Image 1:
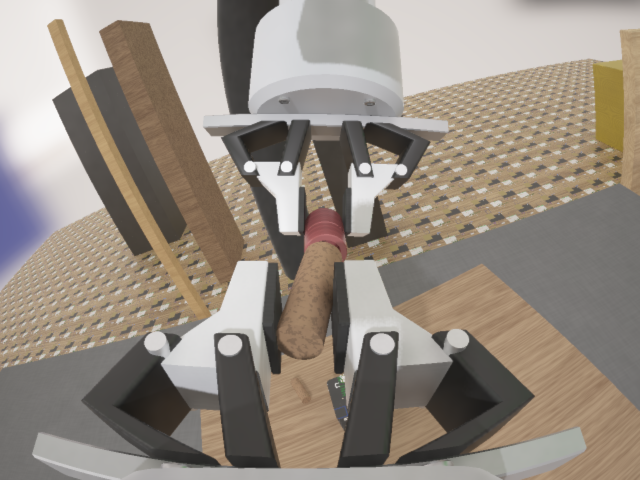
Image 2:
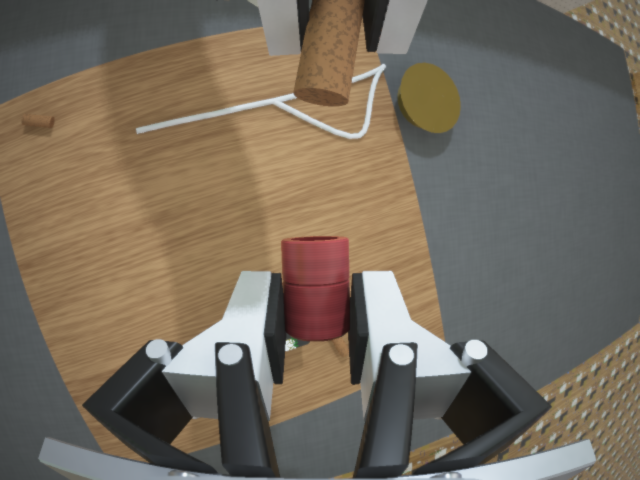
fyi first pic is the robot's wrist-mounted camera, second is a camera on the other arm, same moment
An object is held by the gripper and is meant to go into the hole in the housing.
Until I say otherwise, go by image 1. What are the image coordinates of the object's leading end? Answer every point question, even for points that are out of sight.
(323, 258)

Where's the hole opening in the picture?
(325, 253)

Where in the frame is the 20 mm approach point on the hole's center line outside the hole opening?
(328, 284)

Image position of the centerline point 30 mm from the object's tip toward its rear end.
(302, 330)

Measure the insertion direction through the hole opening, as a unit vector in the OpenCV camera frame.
[-0.02, -0.51, 0.86]

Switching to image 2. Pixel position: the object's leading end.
(320, 97)

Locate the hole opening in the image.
(314, 238)

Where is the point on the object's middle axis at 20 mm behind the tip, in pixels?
(335, 14)

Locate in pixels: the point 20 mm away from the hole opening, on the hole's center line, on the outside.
(312, 157)

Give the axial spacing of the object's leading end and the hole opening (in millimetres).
30 mm

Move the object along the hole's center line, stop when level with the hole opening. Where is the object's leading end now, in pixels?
(325, 245)

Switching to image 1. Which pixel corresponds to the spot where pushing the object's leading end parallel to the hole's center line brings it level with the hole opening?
(320, 212)

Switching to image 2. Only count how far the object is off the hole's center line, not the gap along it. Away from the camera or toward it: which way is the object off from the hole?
toward

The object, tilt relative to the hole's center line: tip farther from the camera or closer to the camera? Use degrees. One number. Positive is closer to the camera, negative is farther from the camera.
0

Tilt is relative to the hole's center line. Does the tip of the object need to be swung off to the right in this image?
Yes.

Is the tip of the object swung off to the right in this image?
No.

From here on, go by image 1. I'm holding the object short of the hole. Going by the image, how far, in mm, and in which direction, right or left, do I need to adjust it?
1 mm, right

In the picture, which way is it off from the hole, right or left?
left
